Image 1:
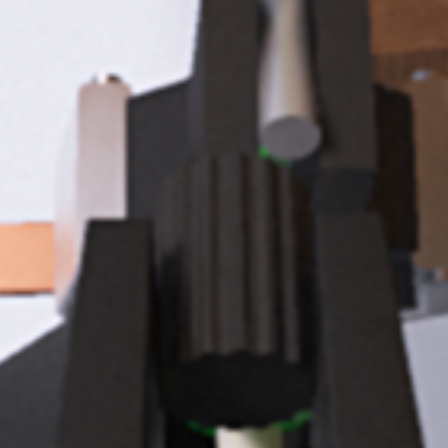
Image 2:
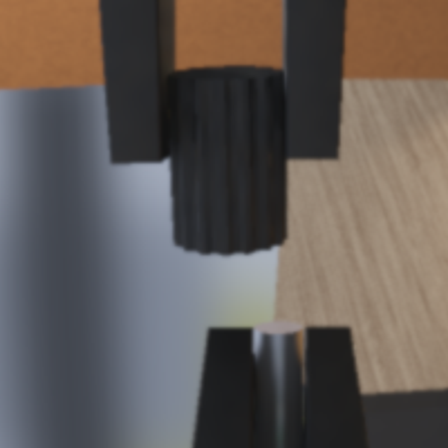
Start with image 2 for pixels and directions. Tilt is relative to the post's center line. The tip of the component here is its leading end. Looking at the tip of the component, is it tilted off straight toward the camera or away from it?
Away
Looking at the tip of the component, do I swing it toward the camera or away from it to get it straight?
Toward
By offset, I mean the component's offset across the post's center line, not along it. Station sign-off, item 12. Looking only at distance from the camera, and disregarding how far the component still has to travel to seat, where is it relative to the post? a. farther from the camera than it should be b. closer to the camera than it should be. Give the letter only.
a
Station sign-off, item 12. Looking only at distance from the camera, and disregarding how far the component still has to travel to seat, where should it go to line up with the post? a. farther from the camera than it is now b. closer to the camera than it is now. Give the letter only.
b
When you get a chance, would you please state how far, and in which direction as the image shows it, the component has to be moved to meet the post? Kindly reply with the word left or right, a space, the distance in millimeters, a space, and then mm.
right 6.0 mm
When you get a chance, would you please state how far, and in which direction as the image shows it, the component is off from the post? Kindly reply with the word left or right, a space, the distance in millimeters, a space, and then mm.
left 6.0 mm
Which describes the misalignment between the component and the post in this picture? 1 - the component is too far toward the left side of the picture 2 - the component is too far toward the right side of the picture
1
